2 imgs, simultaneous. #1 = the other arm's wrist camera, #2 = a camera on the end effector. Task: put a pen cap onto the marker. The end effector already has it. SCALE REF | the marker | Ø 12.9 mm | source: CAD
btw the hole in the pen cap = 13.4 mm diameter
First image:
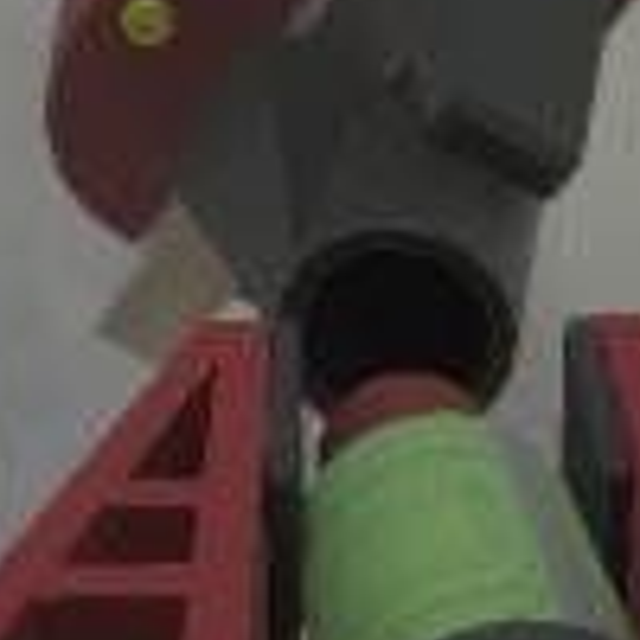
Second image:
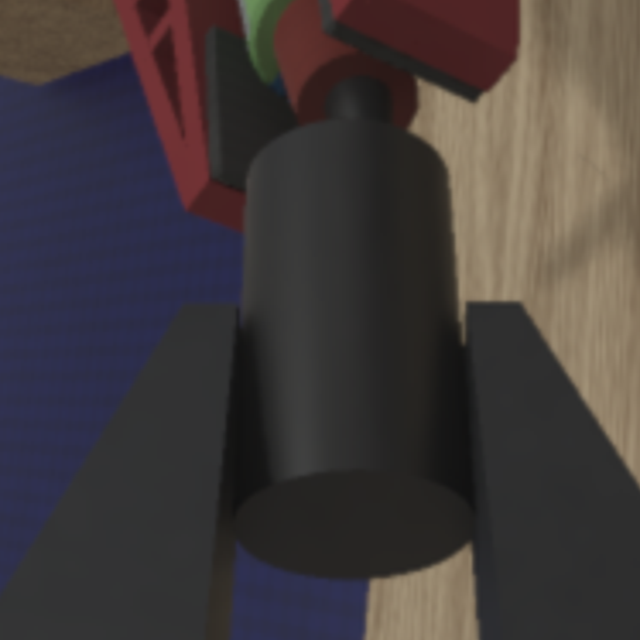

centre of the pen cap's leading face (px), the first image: [394, 338]
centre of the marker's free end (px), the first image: [386, 401]
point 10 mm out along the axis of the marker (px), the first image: [366, 343]
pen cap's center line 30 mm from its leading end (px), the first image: [439, 189]
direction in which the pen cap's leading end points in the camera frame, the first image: [-0.16, 0.47, -0.87]
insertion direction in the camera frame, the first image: [0.11, 0.46, -0.88]
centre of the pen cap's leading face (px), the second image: [348, 183]
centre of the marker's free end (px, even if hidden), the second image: [373, 154]
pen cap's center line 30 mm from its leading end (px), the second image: [354, 506]
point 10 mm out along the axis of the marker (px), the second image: [394, 225]
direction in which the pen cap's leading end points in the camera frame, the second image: [0.00, -0.76, 0.65]
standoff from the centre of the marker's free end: 4 mm
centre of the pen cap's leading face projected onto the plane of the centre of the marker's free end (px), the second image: [340, 153]
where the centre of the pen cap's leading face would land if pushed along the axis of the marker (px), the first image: [403, 364]
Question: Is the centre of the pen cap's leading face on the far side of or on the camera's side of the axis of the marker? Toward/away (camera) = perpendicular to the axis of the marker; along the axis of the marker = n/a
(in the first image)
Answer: camera's side
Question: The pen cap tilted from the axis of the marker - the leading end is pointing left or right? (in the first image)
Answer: left
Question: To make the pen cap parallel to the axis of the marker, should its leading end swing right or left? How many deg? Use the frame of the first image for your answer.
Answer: right, 15 degrees
